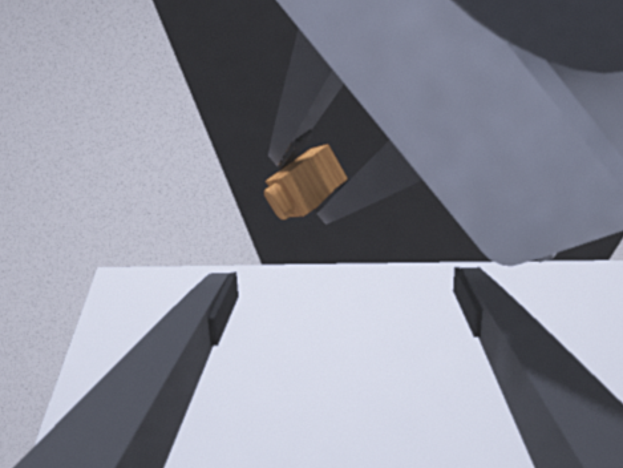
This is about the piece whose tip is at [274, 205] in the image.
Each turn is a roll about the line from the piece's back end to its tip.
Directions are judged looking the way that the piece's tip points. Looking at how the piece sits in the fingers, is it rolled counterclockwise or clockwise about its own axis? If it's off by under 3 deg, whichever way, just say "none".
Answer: counterclockwise
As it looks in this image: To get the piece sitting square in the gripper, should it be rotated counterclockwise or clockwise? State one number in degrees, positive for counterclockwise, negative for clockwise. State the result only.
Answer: 19
